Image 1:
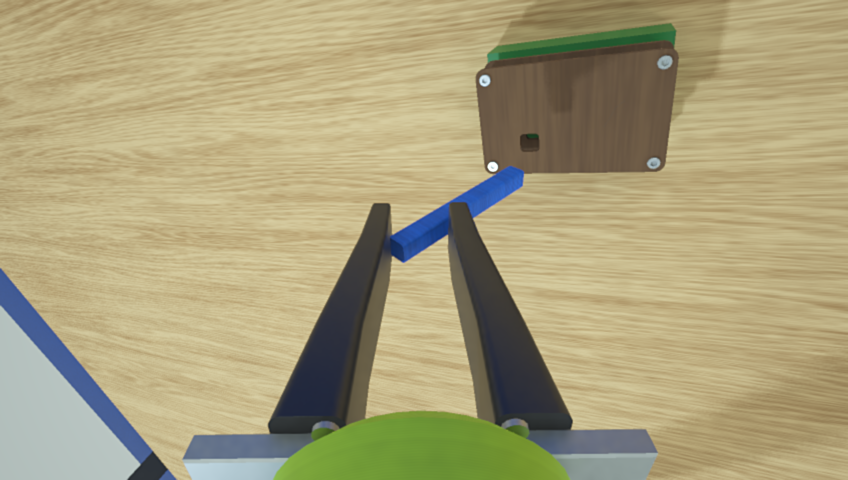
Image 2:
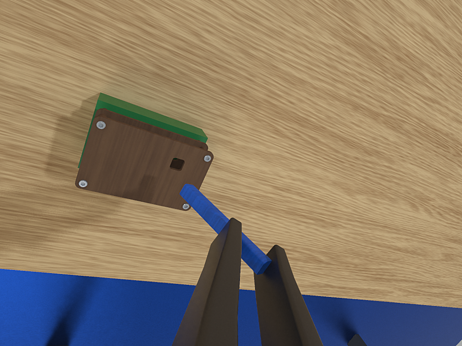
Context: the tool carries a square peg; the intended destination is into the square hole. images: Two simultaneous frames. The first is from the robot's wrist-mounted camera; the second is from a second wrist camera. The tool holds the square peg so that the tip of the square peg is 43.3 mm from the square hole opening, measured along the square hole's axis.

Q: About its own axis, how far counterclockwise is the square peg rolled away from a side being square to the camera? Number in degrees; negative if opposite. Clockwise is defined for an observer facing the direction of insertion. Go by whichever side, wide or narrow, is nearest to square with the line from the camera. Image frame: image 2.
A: +23.1
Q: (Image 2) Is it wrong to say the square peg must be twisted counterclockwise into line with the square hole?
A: No
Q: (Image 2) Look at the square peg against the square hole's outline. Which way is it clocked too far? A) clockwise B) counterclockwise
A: A
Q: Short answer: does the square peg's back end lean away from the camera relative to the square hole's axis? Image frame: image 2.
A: Yes
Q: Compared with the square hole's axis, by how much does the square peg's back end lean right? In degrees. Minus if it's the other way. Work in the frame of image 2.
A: +19.9
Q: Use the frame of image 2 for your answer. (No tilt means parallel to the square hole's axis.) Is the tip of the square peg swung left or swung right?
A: It's swung left.
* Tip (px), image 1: (515,176)
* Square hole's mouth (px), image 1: (529,142)
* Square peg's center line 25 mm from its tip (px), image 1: (481,197)
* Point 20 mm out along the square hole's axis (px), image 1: (523,156)
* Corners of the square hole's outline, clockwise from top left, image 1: (519,134), (539,133), (539,151), (520,152)
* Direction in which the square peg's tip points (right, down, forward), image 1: [0.72, -0.45, 0.53]
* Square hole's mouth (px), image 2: (177,164)
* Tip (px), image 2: (186,189)
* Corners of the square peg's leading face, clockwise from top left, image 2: (185,183), (194,185), (187,196), (178,194)
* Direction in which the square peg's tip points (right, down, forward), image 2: [-0.64, -0.52, 0.56]
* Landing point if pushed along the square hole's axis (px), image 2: (177,163)
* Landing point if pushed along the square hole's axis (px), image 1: (529,144)
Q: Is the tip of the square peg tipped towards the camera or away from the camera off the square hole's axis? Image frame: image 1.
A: Towards
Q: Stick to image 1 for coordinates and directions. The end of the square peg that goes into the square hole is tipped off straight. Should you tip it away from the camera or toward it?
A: away
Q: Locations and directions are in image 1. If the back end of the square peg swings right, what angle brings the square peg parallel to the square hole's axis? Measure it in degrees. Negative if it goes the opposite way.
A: +23.5
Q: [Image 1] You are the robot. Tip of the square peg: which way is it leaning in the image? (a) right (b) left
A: a
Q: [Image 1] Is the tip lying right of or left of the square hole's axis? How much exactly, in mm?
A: 0.3 mm right
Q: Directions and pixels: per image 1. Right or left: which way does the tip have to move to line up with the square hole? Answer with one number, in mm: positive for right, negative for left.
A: -0.3
